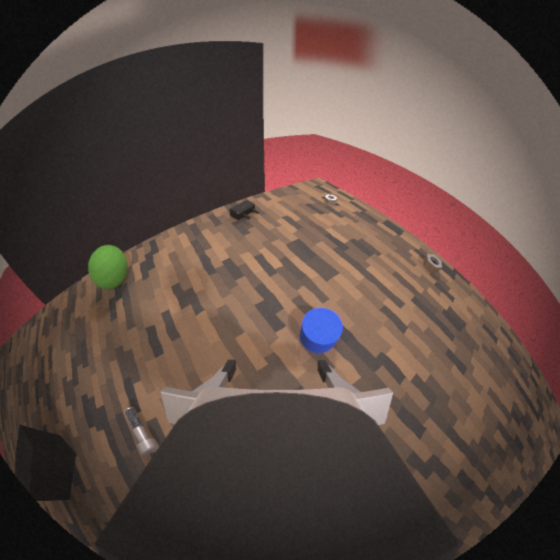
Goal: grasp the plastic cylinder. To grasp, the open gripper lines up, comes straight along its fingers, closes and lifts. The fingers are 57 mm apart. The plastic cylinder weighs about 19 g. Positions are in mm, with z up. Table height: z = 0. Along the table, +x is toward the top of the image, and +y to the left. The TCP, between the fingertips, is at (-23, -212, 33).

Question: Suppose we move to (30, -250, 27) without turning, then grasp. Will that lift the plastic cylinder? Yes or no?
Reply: No

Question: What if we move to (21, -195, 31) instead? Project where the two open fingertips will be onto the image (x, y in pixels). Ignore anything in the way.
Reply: (222, 311) and (291, 313)

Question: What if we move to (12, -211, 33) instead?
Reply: (239, 321) and (312, 322)

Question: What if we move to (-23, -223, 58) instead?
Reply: (246, 354) and (341, 353)
